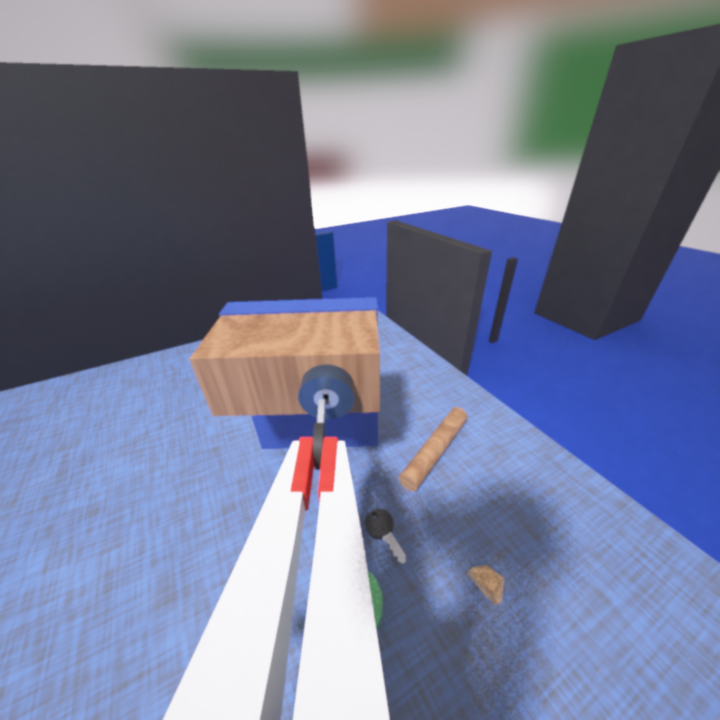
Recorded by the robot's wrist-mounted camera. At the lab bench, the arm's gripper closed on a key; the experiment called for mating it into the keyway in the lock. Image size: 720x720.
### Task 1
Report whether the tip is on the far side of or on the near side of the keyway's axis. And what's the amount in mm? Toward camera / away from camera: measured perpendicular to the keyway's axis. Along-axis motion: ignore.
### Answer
1.7 mm to the near side
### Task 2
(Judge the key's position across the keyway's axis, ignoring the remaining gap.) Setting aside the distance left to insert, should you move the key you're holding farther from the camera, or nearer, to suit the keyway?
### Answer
Farther
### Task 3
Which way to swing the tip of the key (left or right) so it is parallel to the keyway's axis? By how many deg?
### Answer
3 degrees right
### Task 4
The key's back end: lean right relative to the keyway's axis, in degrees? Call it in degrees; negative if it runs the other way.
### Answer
+3
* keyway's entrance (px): (326, 399)
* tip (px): (322, 400)
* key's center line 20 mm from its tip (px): (320, 431)
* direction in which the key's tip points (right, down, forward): [-0.05, -0.58, 0.81]
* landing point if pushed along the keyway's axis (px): (322, 396)
